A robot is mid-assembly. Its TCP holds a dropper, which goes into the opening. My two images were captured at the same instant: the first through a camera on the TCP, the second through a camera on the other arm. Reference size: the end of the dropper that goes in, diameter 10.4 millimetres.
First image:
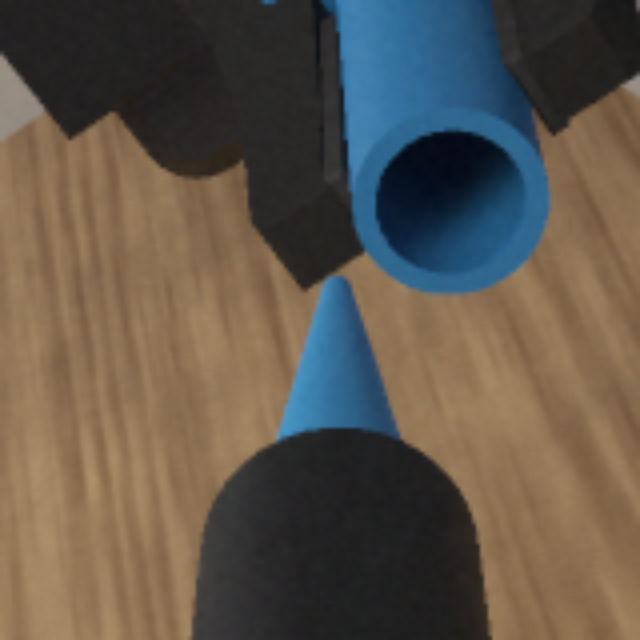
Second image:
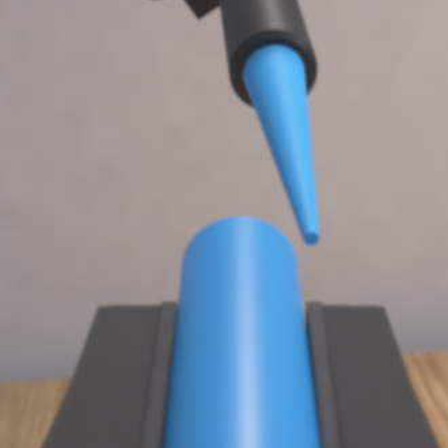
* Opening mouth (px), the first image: [451, 203]
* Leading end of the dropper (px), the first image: [337, 289]
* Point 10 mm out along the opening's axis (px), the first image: [459, 259]
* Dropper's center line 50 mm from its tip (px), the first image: [340, 548]
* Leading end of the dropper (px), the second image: [311, 238]
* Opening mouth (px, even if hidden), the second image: [239, 268]
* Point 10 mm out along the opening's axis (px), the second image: [238, 232]
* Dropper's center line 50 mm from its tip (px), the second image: [274, 76]
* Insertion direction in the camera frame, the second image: [0.04, 0.44, -0.90]
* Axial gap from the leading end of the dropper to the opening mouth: 5.5 mm
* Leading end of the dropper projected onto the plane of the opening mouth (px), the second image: [314, 258]
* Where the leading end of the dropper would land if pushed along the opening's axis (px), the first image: [335, 258]

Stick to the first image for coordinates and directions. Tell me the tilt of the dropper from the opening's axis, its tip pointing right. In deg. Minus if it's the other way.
0

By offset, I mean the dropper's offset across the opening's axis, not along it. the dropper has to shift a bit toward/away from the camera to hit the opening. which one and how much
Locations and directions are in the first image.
toward, 3.3 mm

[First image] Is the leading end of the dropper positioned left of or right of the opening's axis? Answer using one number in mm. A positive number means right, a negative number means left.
-8.7

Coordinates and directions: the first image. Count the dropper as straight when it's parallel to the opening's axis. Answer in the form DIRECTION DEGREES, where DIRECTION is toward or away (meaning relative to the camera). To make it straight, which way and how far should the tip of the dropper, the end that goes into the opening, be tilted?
toward 8

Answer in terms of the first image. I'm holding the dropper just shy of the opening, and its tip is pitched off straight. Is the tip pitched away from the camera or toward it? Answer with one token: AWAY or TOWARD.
AWAY
